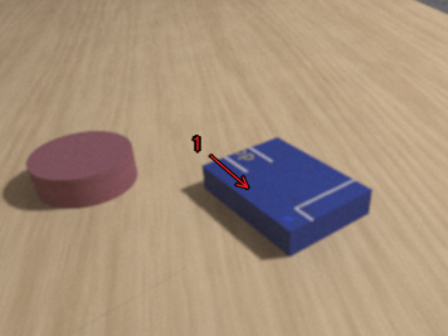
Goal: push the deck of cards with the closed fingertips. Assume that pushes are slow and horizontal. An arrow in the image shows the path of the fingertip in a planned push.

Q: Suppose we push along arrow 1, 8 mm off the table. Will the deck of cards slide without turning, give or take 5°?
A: No.
